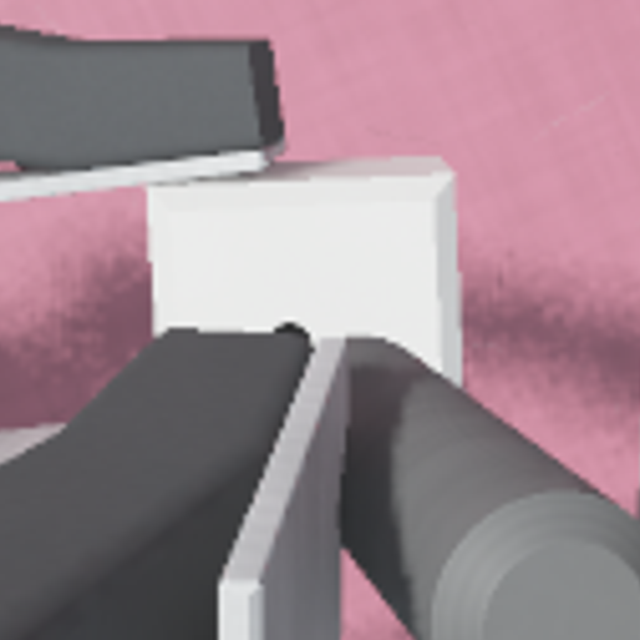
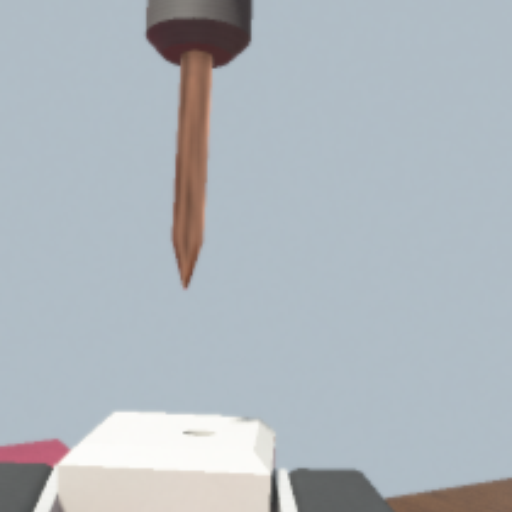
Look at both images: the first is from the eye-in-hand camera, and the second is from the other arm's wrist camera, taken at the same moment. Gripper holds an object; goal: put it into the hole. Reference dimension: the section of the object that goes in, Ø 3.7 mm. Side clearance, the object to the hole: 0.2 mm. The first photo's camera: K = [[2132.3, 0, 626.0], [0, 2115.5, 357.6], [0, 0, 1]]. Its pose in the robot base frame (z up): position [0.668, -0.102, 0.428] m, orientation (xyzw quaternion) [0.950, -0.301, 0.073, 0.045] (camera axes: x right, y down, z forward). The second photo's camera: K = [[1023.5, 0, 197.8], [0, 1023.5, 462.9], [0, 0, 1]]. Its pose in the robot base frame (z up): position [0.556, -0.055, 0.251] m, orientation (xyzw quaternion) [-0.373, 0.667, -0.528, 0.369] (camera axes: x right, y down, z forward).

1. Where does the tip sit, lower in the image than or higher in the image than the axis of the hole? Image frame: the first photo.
higher

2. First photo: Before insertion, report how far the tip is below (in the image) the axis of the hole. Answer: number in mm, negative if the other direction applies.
-2.2

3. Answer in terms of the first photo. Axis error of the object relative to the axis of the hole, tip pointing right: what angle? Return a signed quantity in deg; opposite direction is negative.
-10

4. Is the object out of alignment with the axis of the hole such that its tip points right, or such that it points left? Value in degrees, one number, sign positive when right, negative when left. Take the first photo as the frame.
-10

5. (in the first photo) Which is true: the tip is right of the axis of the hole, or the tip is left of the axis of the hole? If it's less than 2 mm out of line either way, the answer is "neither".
neither

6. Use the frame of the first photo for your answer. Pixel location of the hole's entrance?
(289, 345)

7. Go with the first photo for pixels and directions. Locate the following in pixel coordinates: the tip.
(287, 352)

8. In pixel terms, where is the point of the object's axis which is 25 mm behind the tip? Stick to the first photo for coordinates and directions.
(346, 410)

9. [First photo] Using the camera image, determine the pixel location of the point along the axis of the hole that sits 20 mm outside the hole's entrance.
(288, 386)

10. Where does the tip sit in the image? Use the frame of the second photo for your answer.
(185, 288)

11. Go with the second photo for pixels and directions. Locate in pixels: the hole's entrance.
(199, 433)

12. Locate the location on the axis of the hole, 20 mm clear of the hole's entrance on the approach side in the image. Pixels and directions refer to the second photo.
(205, 263)

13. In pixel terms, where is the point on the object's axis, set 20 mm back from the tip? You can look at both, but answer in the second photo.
(194, 115)

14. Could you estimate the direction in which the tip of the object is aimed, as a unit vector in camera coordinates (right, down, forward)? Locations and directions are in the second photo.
[-0.05, 1.00, 0.03]

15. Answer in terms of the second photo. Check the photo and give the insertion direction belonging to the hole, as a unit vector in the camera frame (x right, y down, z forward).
[-0.03, 0.98, 0.20]

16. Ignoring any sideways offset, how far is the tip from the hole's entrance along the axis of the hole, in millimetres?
17.1 mm

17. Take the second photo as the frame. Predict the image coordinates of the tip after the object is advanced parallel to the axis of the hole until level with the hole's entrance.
(181, 432)

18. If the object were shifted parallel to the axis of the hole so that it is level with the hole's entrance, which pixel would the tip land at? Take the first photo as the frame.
(288, 320)
